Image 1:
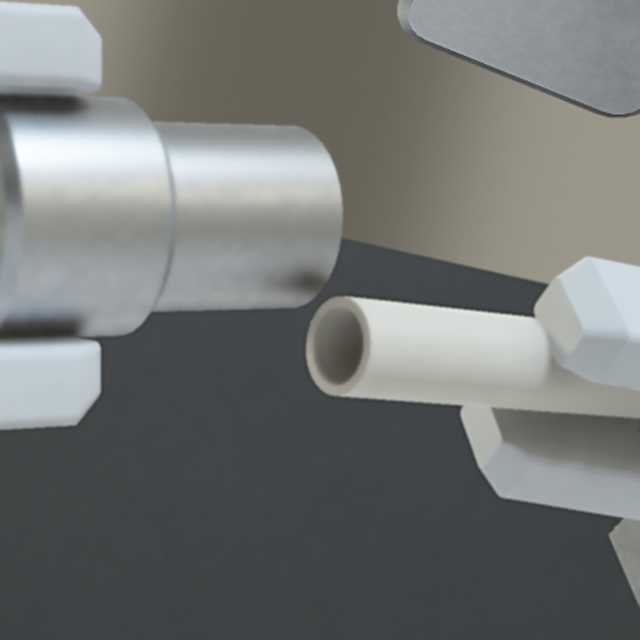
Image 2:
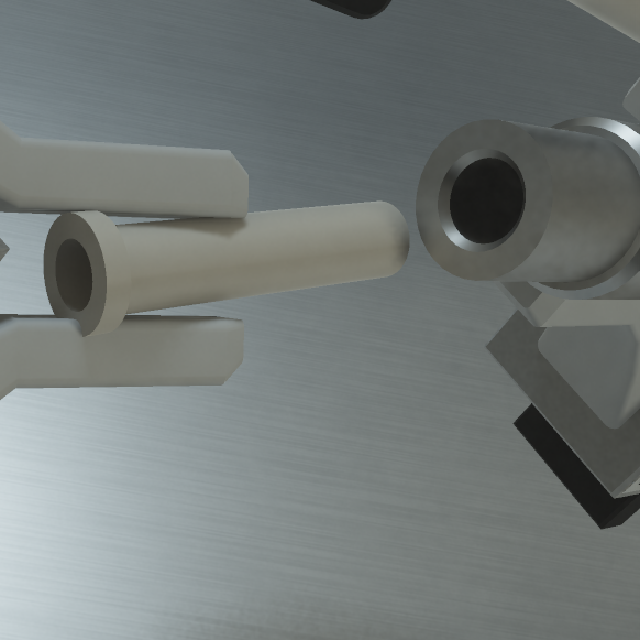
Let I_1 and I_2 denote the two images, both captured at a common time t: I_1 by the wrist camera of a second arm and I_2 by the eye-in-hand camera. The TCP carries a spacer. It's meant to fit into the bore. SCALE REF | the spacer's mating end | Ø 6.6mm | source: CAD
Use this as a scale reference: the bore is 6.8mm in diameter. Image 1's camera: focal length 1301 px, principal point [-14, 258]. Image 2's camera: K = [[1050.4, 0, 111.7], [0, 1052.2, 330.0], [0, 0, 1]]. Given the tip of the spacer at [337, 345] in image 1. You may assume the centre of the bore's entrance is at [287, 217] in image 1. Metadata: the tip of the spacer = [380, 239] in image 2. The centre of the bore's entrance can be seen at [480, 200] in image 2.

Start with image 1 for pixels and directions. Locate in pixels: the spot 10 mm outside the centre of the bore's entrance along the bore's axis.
[404, 217]
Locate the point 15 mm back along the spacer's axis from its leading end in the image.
[507, 361]
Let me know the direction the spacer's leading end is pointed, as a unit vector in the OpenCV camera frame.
[-0.91, -0.10, -0.39]
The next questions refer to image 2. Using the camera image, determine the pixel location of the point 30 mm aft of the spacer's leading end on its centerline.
[84, 273]
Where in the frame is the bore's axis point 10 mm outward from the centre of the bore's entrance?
[395, 193]
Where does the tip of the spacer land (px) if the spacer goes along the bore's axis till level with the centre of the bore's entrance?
[384, 239]
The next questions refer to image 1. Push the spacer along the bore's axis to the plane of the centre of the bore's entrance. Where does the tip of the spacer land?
[330, 346]
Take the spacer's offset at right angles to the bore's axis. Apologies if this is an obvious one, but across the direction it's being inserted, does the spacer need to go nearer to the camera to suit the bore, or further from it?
further
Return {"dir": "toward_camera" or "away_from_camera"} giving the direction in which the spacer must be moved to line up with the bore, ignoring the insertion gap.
{"dir": "away_from_camera"}
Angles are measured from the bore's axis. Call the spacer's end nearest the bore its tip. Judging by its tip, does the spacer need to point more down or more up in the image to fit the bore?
down
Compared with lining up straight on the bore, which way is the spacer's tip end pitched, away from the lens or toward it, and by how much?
Toward the lens, 3°
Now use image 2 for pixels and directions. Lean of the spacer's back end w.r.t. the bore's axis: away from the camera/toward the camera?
away
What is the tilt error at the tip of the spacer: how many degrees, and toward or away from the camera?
2° toward the camera
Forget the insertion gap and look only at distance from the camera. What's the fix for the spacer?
Move it toward the camera.
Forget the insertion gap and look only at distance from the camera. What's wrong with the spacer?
Too far from the camera.
